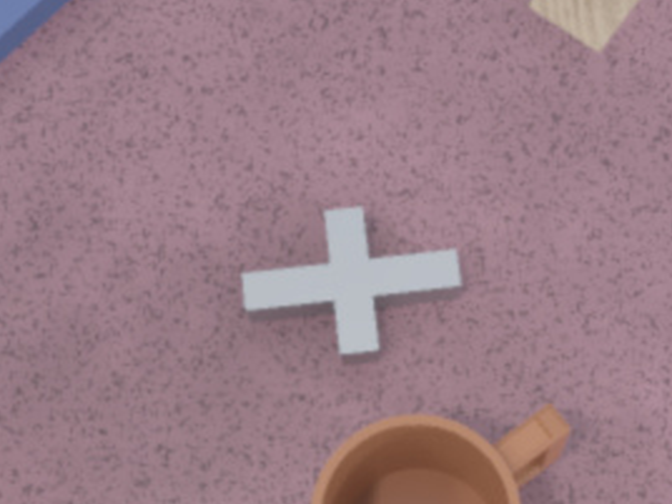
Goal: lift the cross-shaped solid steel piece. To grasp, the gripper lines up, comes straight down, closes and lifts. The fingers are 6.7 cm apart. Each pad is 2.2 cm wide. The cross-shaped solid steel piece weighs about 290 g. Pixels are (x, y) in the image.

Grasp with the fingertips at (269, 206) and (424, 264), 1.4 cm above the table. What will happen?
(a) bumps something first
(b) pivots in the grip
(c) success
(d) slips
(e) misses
a
